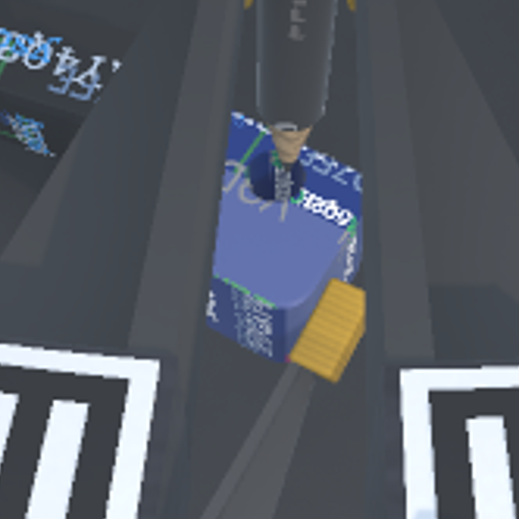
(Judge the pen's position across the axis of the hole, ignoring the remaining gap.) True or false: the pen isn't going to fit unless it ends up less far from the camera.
False
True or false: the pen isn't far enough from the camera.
True
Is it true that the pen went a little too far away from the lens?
No
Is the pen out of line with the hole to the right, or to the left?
right
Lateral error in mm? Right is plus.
2.1 mm
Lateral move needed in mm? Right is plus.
-2.1 mm
